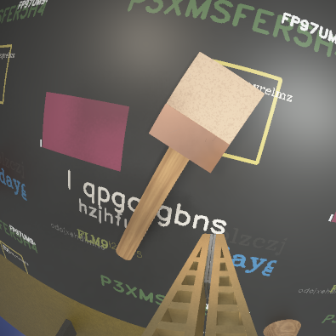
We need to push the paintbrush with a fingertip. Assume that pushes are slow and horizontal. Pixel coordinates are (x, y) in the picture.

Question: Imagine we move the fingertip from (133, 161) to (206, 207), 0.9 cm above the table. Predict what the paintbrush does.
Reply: It slides, and turns counterclockwise by about 35° (seen from above).
